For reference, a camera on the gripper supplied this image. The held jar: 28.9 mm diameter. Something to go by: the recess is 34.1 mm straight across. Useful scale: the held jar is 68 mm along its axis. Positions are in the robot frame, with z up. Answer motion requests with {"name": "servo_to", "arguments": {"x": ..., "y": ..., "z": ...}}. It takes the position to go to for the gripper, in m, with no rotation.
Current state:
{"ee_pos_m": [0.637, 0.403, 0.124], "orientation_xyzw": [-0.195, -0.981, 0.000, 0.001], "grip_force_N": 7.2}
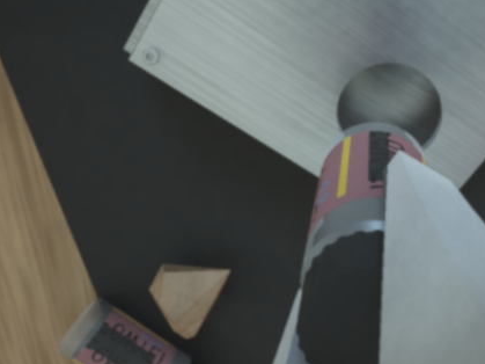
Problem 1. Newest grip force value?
7.2 N
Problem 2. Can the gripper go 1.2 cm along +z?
{"name": "servo_to", "arguments": {"x": 0.637, "y": 0.403, "z": 0.136}}
